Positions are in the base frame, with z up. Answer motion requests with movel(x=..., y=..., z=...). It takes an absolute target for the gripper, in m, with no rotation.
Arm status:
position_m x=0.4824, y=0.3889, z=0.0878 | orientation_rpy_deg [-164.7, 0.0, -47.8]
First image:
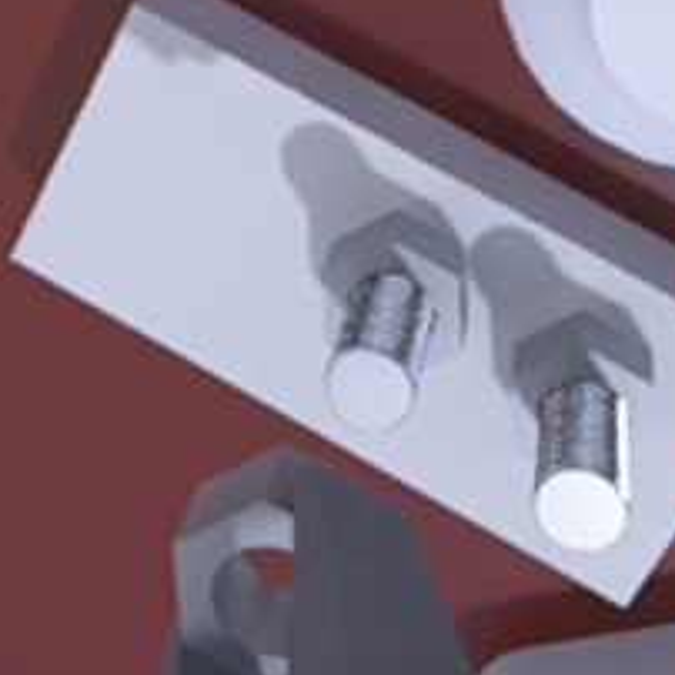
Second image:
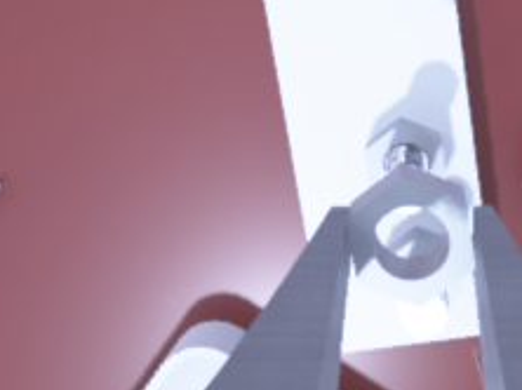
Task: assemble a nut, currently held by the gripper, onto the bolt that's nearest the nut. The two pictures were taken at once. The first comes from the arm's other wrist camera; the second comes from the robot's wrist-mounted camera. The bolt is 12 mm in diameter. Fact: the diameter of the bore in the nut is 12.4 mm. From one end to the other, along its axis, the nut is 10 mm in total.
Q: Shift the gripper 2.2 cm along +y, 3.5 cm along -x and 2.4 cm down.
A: movel(x=0.4474, y=0.4109, z=0.0638)
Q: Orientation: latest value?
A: [-164.7, 0.0, -47.8]
